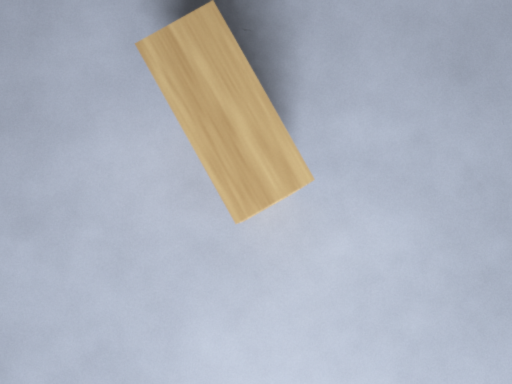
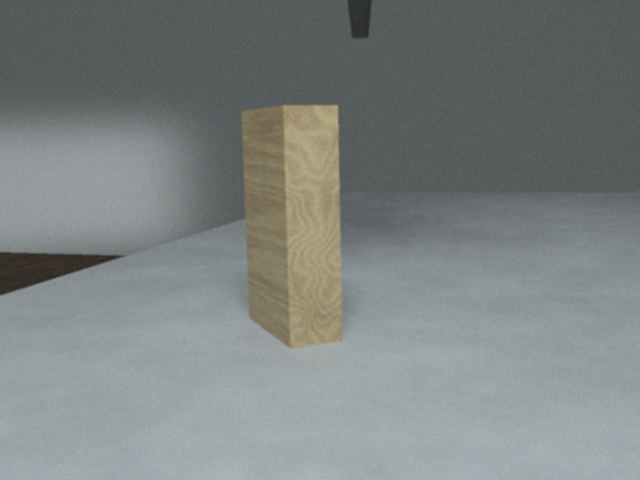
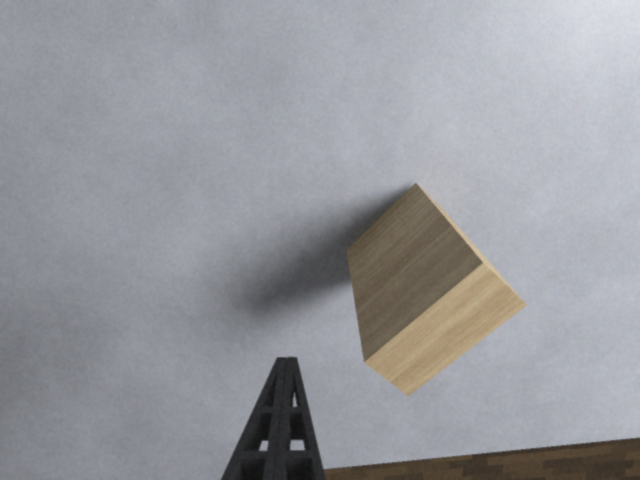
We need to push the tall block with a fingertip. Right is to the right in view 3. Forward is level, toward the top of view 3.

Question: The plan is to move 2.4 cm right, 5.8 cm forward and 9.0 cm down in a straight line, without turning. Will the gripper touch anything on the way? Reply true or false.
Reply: false
